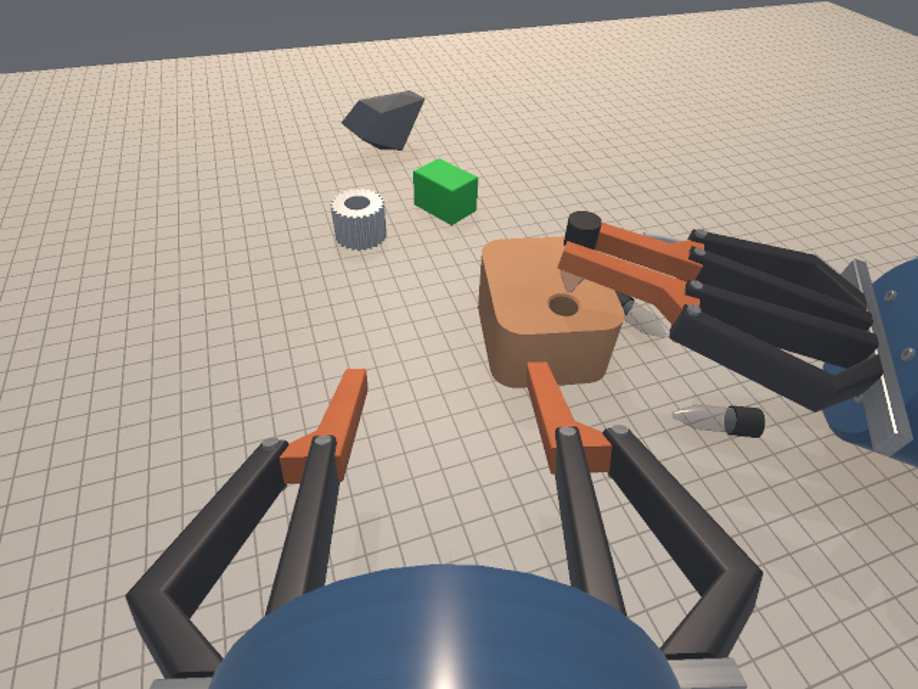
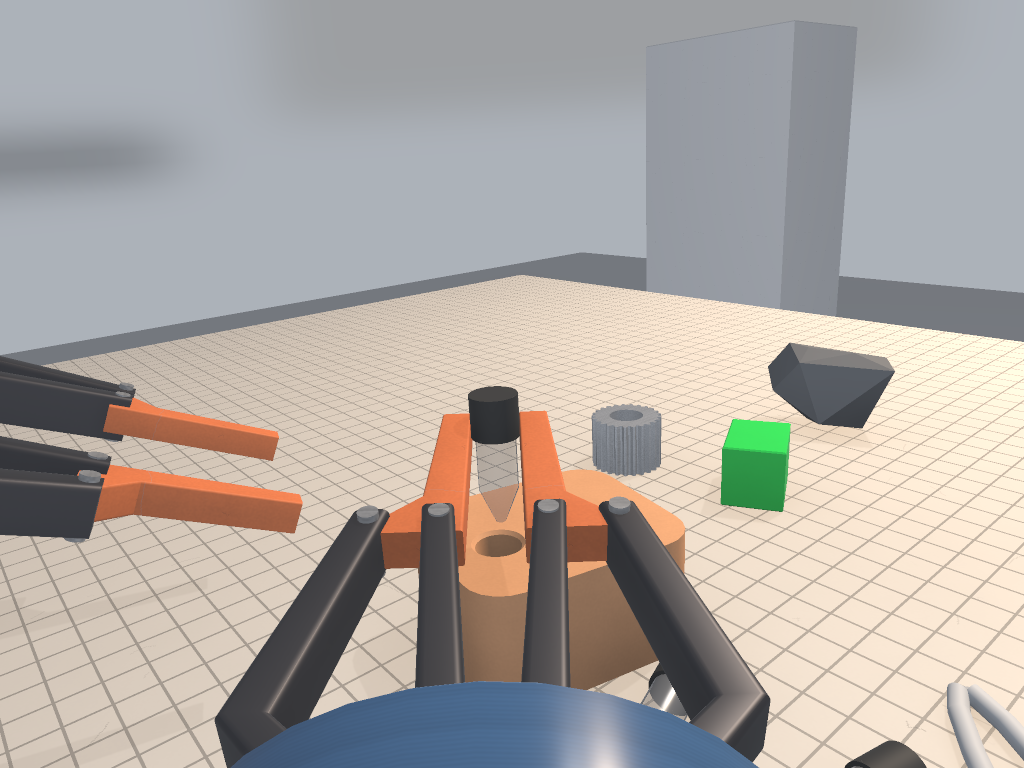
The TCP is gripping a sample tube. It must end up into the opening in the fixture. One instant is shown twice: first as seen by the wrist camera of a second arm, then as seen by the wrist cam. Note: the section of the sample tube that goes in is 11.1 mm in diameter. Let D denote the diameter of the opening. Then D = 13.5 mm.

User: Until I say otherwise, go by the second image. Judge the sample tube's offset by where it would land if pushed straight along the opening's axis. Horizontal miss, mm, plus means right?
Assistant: 1.2 mm
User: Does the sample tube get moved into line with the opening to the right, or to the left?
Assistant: left
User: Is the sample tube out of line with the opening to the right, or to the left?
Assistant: right
